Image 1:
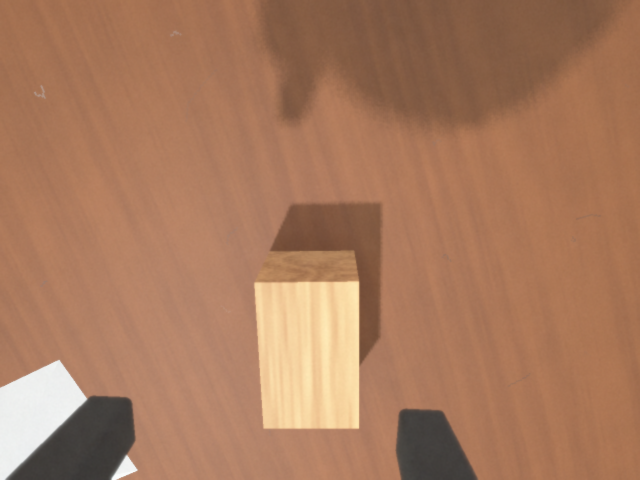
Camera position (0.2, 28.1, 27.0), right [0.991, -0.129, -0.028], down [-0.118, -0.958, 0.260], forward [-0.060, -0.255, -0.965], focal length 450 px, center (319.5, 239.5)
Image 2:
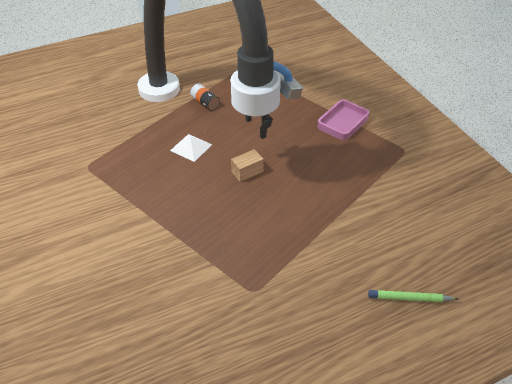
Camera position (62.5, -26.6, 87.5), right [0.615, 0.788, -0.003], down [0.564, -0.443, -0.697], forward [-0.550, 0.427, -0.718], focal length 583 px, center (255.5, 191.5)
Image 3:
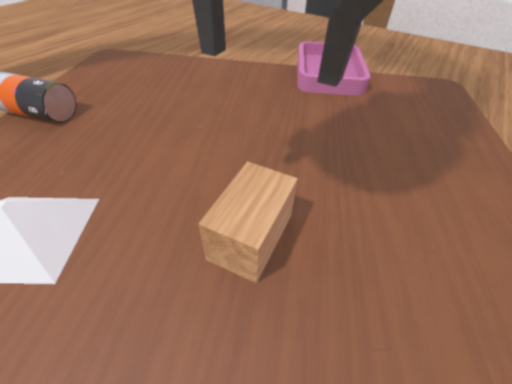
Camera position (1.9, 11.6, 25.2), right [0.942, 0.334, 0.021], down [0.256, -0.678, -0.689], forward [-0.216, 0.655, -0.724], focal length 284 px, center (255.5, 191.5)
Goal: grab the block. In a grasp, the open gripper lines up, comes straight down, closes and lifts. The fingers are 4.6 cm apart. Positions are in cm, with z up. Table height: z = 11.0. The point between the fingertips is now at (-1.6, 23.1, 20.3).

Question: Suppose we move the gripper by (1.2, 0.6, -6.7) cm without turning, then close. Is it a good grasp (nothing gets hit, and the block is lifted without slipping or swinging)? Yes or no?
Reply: No

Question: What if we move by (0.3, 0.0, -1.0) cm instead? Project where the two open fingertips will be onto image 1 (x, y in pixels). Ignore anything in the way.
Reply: (168, 387) and (403, 397)

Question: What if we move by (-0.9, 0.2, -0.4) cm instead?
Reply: (92, 403) and (344, 414)
